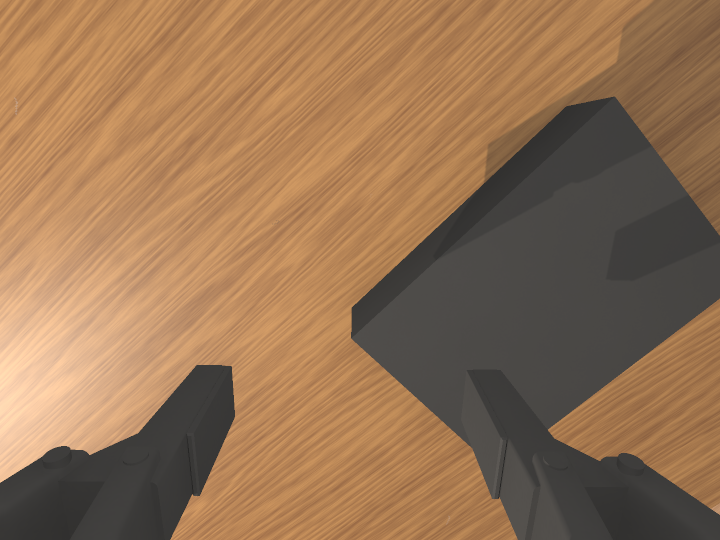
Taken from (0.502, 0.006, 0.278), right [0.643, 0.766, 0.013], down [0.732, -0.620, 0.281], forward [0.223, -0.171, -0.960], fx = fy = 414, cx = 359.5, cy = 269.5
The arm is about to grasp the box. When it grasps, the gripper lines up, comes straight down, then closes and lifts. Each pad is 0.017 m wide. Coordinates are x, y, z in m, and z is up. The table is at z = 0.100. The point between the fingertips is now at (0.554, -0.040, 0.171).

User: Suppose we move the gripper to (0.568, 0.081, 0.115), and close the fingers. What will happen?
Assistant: A finger hits the box on the way in.

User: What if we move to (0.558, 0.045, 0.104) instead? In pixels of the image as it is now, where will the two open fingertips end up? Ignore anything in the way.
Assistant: (433, 191) and (594, 195)

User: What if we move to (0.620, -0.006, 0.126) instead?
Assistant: (433, 390) and (593, 393)
